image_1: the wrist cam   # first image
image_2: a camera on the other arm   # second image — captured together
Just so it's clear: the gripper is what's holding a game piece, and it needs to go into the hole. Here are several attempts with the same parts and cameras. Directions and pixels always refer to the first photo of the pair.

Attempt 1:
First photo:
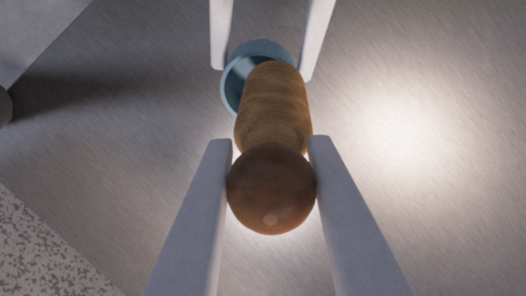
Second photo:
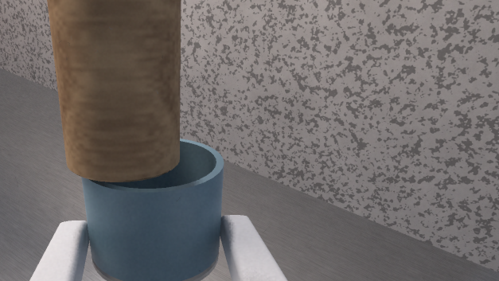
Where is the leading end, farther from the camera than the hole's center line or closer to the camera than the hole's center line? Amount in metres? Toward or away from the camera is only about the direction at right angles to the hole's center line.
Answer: closer, 0.0008 m
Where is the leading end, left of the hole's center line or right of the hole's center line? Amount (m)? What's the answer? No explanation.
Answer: right, 0.0060 m
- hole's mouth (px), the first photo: (258, 89)
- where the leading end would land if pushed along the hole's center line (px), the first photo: (274, 88)

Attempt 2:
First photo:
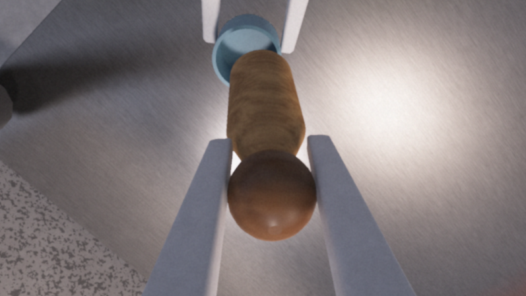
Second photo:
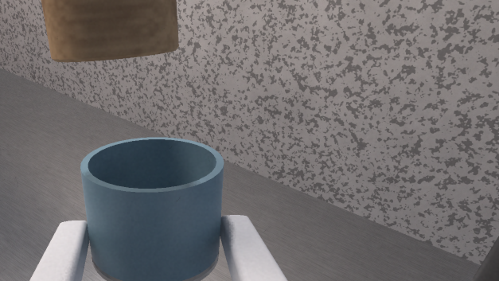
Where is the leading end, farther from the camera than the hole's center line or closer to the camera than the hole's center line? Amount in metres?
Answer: closer, 0.0009 m
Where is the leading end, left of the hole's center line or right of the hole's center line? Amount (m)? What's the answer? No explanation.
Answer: right, 0.0061 m
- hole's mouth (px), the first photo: (247, 60)
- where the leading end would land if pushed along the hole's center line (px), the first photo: (261, 59)

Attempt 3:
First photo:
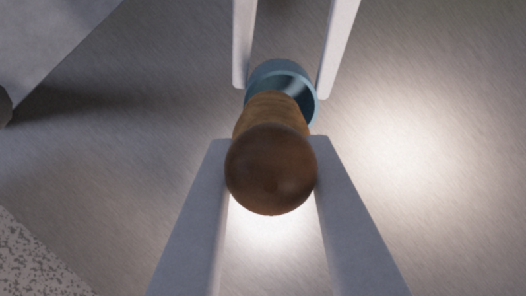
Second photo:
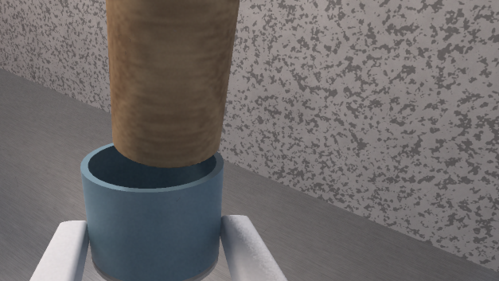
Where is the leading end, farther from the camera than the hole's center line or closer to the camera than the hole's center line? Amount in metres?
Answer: farther, 0.0034 m
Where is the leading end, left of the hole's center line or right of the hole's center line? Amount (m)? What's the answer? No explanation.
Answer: left, 0.0041 m
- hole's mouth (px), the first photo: (281, 107)
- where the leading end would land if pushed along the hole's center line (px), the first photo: (271, 116)

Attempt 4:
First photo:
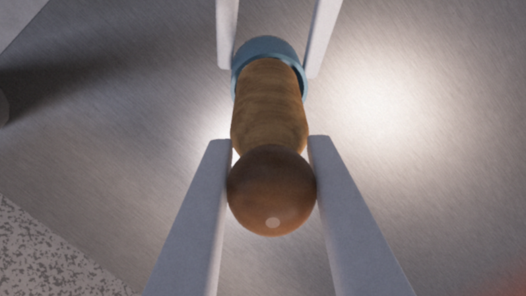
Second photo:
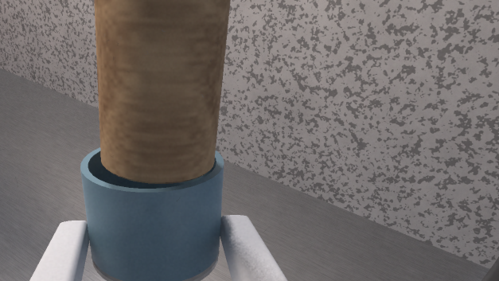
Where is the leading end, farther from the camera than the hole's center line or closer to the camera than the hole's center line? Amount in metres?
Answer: closer, 0.0021 m
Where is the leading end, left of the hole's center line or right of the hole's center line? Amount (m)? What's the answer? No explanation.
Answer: left, 0.0006 m
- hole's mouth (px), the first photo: (269, 90)
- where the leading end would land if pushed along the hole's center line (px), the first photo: (267, 85)

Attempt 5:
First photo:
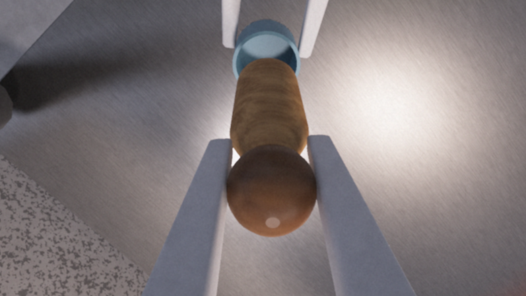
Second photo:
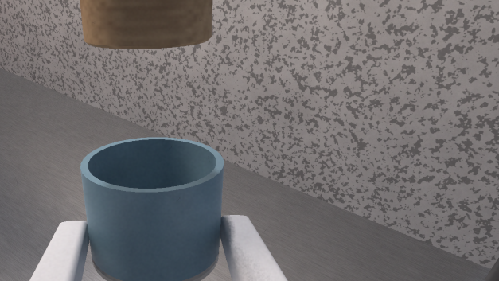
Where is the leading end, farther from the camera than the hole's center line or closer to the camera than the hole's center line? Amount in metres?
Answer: 0.0000 m
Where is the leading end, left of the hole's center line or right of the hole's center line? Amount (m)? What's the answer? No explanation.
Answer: 0.0000 m
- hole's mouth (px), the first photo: (266, 65)
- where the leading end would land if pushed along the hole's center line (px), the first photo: (266, 65)
